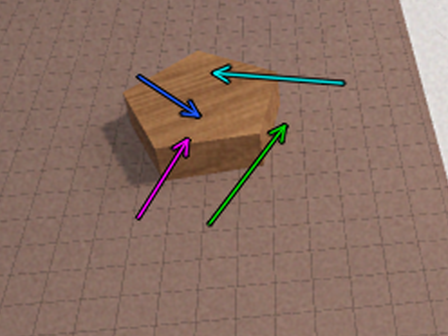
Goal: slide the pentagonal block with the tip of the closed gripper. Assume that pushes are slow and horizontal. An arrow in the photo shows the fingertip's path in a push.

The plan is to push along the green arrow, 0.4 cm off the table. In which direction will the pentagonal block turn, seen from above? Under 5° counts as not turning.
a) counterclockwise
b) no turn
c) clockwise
a

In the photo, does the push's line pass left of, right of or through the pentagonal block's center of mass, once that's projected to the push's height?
Right of it

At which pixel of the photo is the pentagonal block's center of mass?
[206, 113]

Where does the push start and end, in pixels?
From [209, 223] to [284, 126]
